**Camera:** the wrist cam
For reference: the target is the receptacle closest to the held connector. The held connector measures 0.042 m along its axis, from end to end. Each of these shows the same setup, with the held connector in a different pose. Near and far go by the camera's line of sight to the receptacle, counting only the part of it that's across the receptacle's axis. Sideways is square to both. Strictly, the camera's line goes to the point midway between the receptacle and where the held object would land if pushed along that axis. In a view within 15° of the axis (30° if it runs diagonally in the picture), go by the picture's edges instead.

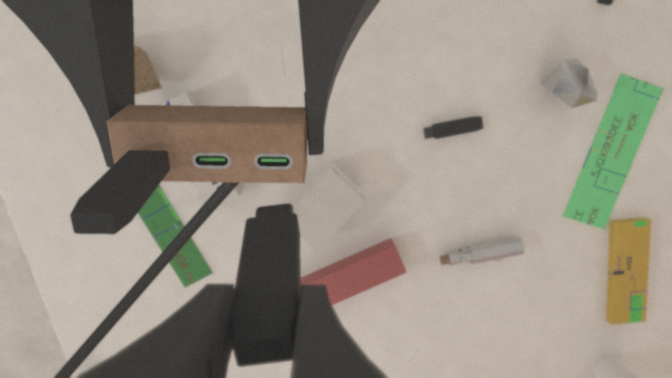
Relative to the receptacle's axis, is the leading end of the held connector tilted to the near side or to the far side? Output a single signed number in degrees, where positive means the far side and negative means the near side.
-2
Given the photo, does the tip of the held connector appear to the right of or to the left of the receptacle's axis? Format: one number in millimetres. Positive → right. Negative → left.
3.2
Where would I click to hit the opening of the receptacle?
(273, 161)
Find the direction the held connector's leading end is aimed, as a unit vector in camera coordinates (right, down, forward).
[-0.06, -0.47, 0.88]

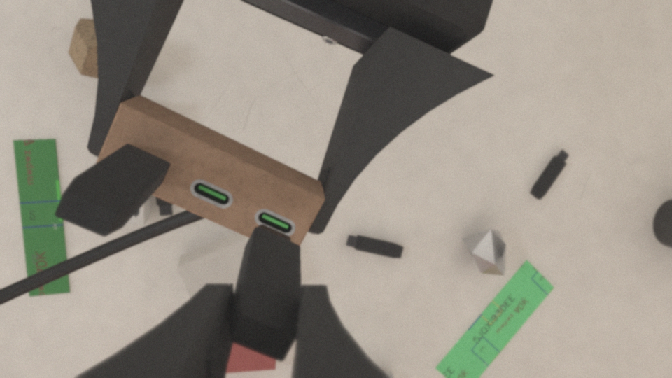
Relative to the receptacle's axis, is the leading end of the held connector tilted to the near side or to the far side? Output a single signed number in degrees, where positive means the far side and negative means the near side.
0
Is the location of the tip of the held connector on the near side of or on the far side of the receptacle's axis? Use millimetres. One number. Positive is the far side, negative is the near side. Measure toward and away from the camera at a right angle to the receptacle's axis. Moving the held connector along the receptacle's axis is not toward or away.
-0.1
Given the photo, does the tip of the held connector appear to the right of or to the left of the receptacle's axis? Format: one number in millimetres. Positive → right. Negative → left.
0.0
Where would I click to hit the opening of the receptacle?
(275, 222)
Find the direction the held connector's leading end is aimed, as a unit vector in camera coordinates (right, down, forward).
[-0.08, -0.28, 0.96]

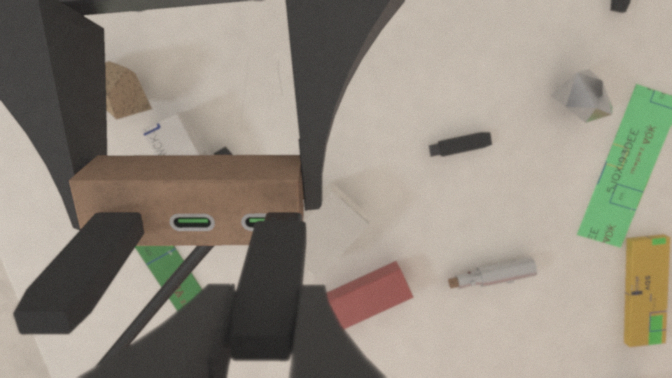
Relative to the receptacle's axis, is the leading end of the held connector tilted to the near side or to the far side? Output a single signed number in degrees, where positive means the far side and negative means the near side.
0
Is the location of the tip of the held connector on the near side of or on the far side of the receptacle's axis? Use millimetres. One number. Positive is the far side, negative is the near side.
-3.9
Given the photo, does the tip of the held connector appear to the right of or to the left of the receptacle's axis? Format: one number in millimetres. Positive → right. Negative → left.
4.1
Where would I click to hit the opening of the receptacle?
(263, 222)
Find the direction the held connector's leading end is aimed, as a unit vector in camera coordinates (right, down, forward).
[-0.01, -0.42, 0.91]

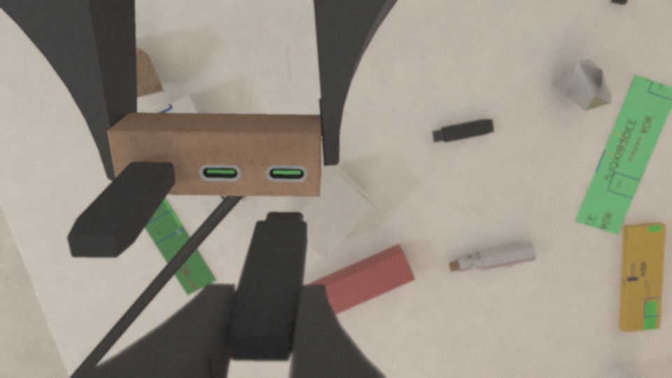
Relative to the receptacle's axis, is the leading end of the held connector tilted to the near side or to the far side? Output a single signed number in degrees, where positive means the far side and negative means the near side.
0
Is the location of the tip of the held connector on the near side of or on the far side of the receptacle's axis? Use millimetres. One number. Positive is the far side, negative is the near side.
3.3
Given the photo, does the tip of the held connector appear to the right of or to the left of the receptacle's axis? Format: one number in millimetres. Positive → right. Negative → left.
1.6
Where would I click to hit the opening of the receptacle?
(286, 173)
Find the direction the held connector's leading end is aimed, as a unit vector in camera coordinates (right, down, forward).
[0.00, -0.42, 0.91]

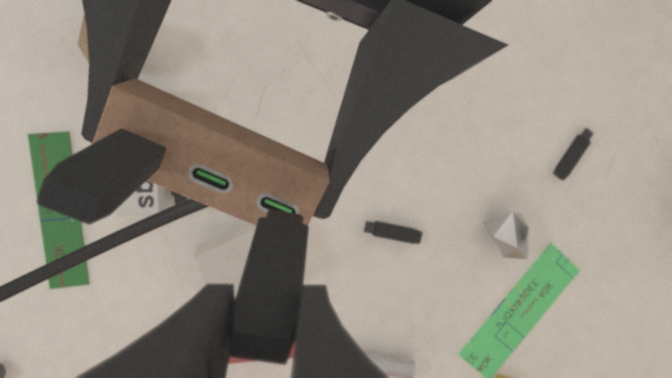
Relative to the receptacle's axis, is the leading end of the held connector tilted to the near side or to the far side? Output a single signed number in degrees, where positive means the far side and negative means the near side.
-7
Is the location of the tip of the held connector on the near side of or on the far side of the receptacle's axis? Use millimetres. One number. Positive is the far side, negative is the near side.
0.3
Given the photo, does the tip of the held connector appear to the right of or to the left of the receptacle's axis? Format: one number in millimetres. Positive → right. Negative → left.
1.9
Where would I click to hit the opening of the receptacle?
(278, 207)
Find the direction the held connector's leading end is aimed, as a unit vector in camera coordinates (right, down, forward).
[0.00, -0.42, 0.91]

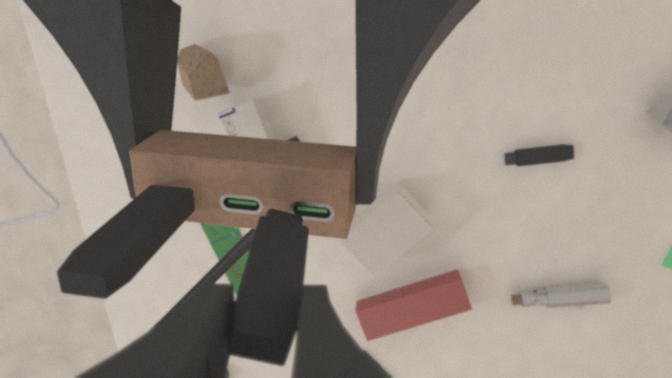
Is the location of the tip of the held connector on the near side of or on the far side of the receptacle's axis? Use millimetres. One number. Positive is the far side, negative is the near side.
3.0
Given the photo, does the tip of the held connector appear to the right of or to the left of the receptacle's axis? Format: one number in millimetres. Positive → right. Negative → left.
-4.8
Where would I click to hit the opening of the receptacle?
(311, 211)
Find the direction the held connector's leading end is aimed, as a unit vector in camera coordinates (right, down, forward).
[0.00, -0.42, 0.91]

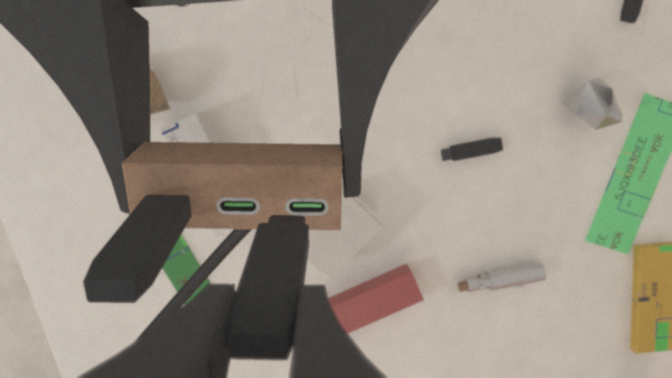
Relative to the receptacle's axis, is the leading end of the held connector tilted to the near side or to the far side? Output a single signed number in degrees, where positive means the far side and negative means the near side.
0
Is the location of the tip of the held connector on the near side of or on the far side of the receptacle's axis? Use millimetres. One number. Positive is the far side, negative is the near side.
-0.1
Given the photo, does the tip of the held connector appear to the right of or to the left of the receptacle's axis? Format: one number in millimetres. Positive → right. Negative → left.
-4.0
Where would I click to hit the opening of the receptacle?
(307, 206)
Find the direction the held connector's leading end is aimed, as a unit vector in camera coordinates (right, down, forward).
[0.01, -0.39, 0.92]
